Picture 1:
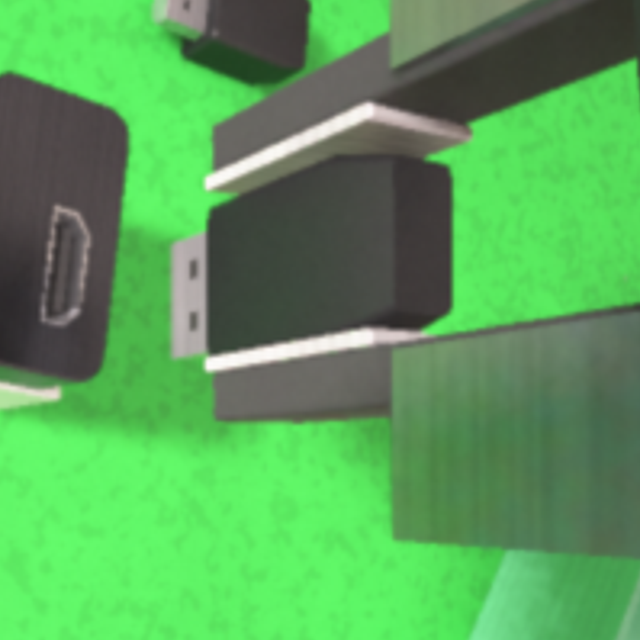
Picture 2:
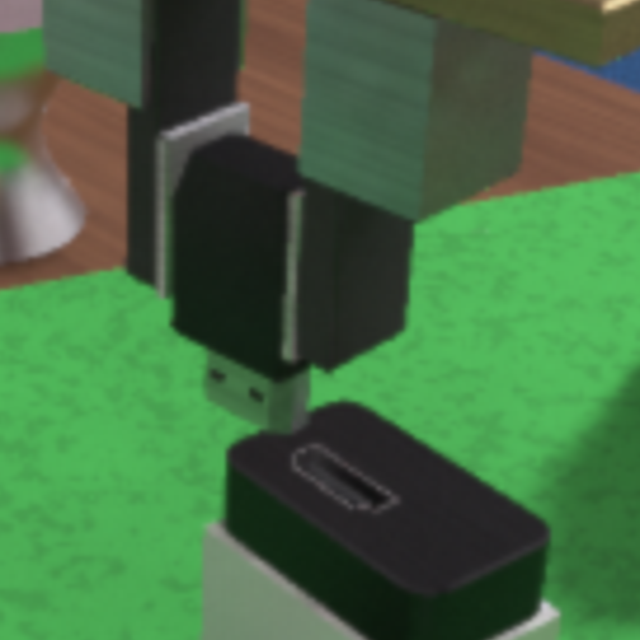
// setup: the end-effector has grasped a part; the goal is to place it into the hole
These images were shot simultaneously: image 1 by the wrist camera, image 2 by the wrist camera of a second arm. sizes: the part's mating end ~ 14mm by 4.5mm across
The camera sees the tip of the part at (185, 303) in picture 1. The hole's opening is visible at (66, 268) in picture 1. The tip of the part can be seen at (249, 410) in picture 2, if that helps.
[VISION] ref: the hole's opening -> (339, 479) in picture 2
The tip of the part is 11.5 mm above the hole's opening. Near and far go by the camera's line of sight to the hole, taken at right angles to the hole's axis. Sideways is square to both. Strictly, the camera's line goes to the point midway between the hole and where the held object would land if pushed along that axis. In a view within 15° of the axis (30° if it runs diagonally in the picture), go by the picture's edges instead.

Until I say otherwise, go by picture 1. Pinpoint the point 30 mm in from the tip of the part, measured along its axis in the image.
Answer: (403, 242)
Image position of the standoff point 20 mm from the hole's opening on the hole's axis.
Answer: (164, 227)
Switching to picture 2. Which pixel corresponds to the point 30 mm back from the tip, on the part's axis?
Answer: (258, 176)
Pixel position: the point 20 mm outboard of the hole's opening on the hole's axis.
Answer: (348, 336)
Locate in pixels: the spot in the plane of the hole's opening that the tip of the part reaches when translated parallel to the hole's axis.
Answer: (246, 491)
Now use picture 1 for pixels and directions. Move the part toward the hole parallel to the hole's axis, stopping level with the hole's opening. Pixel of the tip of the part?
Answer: (128, 319)
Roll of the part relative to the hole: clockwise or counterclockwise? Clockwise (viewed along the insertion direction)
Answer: Counterclockwise
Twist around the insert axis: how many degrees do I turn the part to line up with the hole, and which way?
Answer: 8°, clockwise
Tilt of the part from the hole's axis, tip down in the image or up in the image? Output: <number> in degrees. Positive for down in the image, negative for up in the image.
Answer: 0
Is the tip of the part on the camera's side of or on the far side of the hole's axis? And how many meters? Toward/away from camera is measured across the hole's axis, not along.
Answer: Far side, 0.0072 m
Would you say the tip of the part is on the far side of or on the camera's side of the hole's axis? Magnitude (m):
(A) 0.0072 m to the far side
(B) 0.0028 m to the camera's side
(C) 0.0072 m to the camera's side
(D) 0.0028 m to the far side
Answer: A
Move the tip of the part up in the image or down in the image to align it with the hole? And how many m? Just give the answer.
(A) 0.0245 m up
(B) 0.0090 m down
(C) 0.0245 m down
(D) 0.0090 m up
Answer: D
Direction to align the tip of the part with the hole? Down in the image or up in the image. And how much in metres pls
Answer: Up, 0.0090 m
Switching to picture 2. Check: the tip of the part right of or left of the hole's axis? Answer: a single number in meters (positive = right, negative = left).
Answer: -0.0109
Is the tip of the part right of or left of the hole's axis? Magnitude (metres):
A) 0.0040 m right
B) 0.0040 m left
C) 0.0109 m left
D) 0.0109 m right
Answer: C
